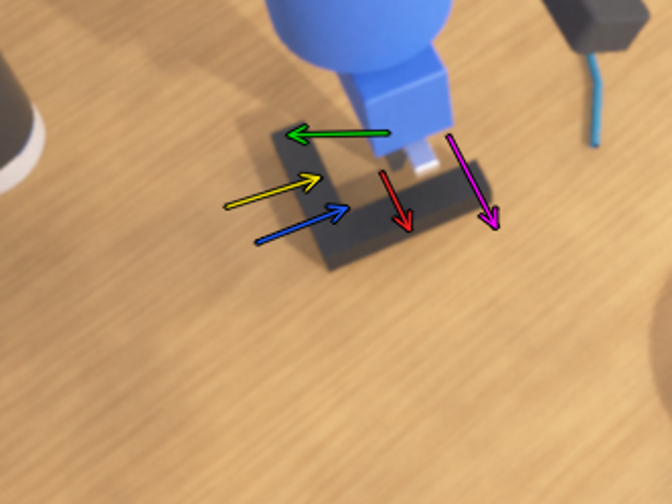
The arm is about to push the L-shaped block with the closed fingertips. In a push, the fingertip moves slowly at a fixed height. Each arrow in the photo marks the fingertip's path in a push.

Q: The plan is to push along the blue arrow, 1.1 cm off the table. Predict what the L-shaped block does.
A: It slides along with almost no turn.

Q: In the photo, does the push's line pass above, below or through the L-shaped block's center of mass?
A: Through it

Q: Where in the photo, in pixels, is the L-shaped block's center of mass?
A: (365, 201)

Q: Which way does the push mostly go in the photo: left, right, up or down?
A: right
